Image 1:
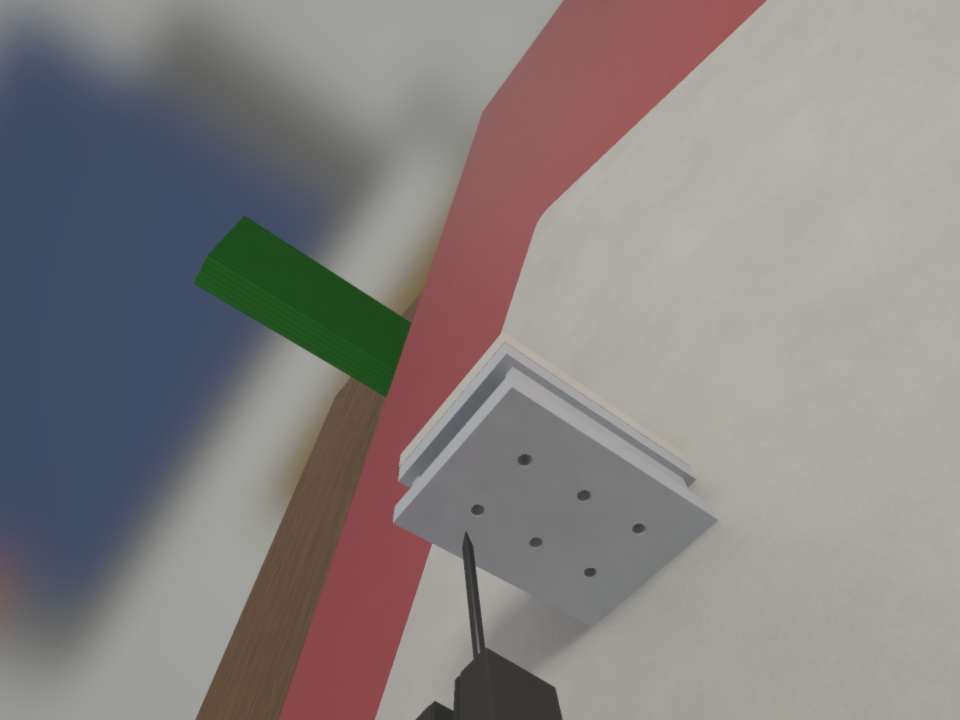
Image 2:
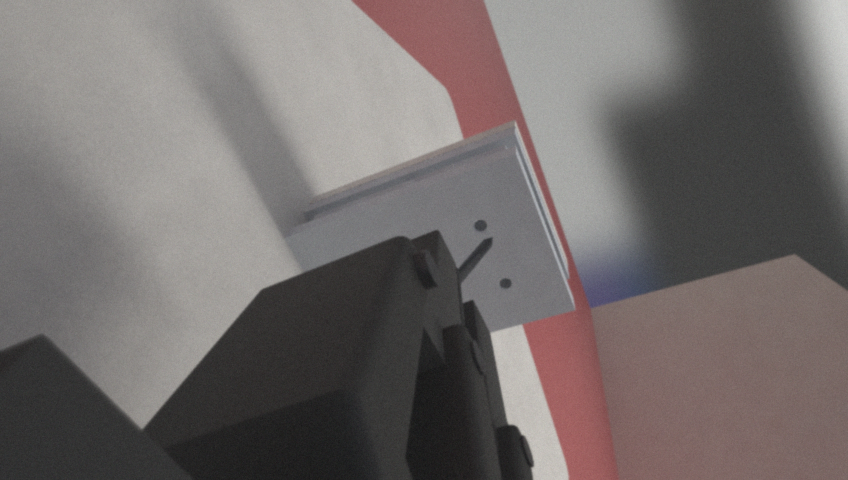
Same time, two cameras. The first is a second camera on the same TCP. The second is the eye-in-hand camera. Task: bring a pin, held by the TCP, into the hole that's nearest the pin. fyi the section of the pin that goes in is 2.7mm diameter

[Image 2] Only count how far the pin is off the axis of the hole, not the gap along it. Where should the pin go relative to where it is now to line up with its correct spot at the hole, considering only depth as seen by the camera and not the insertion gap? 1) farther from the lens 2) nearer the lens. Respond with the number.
1
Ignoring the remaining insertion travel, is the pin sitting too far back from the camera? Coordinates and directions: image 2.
No.
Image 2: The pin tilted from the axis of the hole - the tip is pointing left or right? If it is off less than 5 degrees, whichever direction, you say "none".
right
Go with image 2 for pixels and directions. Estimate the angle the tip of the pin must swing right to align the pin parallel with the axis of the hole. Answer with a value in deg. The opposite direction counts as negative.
-17
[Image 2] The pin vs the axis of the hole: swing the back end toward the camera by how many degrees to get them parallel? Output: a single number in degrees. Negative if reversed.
-4
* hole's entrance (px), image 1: (477, 510)
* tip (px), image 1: (466, 531)
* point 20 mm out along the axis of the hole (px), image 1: (480, 571)
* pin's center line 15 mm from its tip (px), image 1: (472, 592)
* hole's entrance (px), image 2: (480, 226)
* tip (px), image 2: (492, 237)
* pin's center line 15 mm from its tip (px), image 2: (471, 262)
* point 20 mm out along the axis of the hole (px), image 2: (476, 264)
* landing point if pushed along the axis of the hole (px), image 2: (492, 221)
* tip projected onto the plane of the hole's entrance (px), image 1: (465, 505)
